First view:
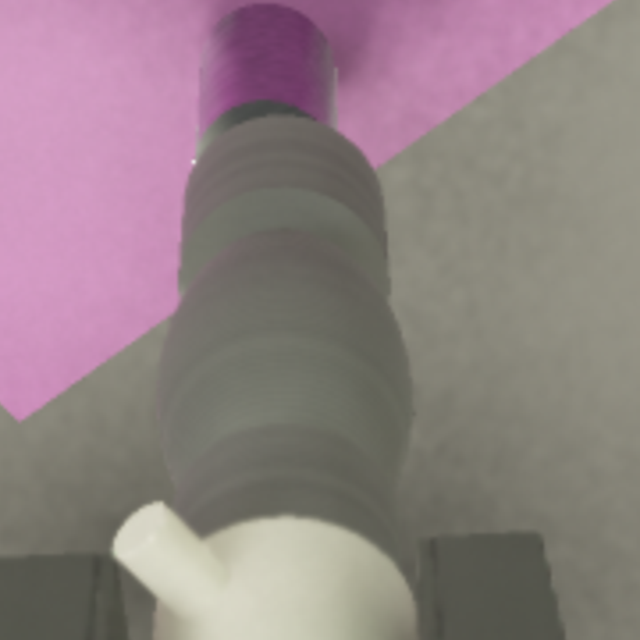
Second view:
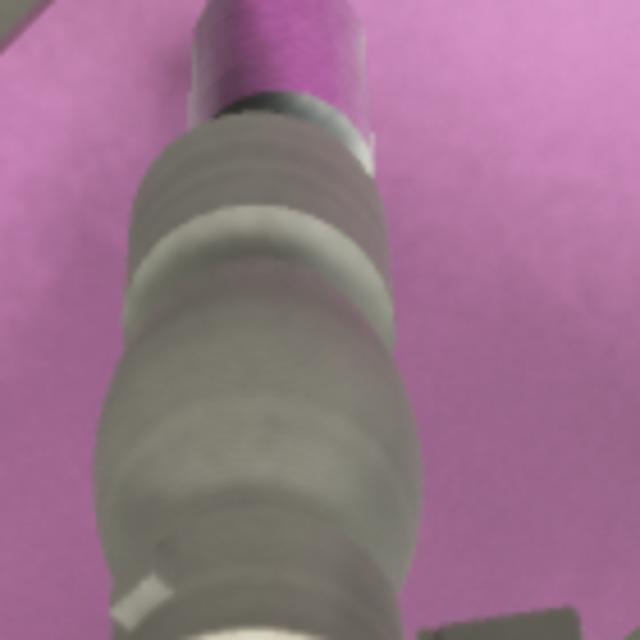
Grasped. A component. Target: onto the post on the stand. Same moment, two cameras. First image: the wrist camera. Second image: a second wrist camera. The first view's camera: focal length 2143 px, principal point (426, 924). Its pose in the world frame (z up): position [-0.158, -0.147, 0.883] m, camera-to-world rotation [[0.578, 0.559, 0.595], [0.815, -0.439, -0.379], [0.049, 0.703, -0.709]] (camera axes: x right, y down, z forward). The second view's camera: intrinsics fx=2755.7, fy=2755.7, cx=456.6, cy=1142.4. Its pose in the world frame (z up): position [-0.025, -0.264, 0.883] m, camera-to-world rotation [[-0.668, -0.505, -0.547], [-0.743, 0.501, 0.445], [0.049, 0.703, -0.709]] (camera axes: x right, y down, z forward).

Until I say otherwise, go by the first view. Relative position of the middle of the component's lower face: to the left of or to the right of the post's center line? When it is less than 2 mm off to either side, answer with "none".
none
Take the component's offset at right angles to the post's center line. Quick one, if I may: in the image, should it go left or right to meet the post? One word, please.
left
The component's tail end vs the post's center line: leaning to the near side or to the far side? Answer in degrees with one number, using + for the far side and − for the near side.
0
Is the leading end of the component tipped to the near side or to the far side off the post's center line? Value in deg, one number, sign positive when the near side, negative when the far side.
0
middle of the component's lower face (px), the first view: (284, 212)
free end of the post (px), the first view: (267, 171)
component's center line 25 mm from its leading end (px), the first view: (284, 359)
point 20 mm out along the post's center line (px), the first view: (266, 279)
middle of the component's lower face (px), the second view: (259, 236)
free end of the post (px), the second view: (280, 181)
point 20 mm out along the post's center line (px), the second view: (282, 321)
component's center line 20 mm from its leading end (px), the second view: (258, 384)
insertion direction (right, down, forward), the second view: [-0.05, -0.70, 0.71]
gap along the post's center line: 8 mm
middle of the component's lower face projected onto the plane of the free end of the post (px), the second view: (259, 183)
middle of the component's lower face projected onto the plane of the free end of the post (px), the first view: (284, 171)
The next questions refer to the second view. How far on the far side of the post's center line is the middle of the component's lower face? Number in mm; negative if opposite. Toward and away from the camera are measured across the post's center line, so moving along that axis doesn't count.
0
